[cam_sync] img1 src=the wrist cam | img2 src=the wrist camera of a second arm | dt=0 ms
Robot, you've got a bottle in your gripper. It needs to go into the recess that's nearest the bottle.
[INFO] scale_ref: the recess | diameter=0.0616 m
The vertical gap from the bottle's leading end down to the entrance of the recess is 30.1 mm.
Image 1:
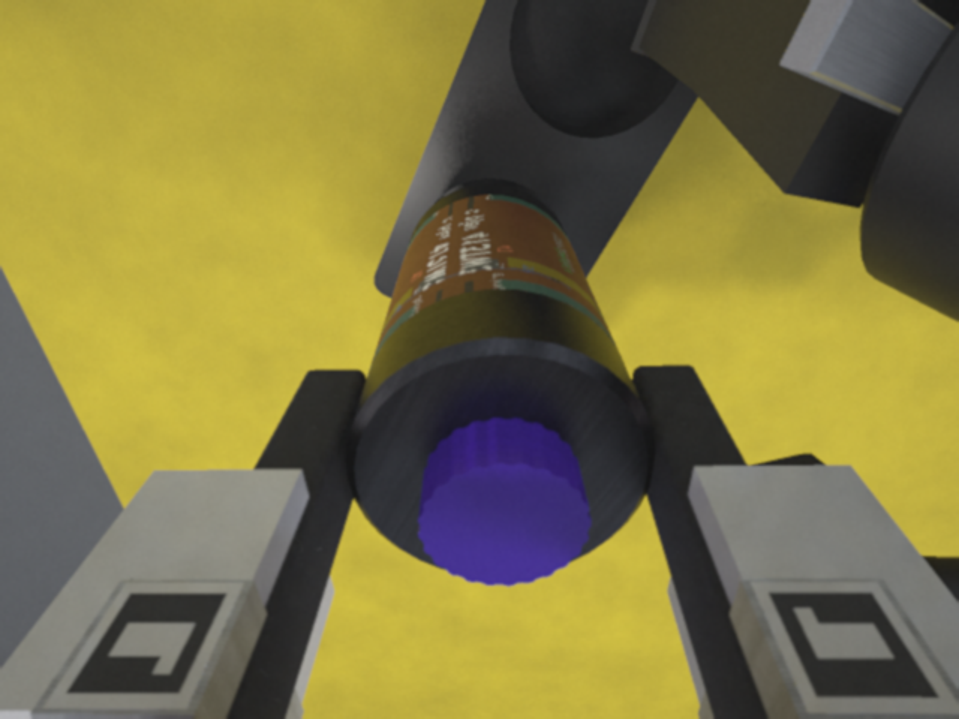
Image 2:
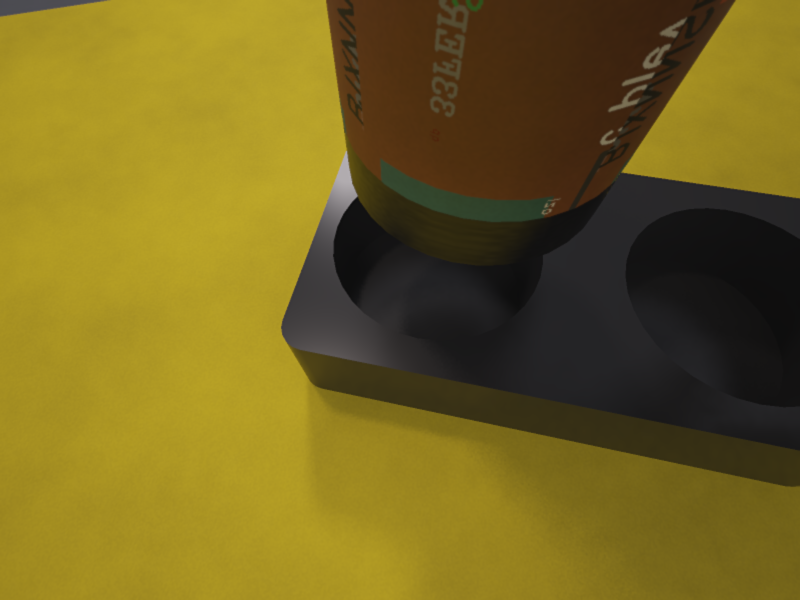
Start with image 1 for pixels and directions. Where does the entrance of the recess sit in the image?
(491,255)

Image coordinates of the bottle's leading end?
(488,266)

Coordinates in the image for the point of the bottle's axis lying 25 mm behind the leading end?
(490,294)

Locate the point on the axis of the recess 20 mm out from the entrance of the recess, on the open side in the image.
(490,273)

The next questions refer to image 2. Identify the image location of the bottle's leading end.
(474,162)

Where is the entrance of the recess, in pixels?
(437,244)

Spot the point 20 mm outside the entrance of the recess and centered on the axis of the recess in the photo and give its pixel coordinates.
(442,197)

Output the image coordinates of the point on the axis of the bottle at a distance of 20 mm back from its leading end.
(490,88)

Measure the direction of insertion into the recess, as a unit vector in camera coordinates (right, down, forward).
[0.01, 0.47, 0.88]

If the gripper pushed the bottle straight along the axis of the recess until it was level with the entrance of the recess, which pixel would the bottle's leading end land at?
(459,238)

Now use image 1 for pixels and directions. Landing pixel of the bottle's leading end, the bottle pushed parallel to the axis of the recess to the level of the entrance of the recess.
(490,239)

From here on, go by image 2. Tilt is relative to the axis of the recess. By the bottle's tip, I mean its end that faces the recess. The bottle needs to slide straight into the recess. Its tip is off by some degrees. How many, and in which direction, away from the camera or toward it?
2 degrees, away from the camera.

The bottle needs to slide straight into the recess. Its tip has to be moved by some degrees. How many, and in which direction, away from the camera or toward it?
2 degrees, toward the camera.

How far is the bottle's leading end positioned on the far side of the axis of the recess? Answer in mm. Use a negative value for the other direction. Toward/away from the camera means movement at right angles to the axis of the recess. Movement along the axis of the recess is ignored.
3.0

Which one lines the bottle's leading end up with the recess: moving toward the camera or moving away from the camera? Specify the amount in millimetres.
3.0 mm toward

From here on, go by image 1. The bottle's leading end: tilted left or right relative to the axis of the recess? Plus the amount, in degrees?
2° left

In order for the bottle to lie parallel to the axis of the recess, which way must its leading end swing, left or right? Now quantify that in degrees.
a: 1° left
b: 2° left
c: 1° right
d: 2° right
d
